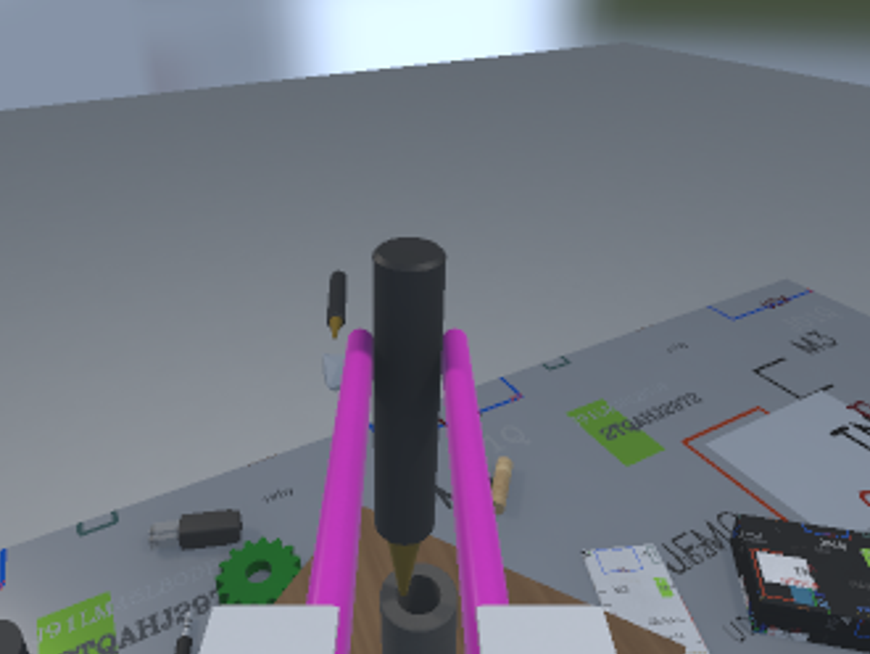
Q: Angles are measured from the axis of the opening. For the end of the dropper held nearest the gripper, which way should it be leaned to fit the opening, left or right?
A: left

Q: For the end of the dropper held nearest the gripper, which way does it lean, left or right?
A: right

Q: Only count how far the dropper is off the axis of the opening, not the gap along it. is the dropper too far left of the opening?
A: yes
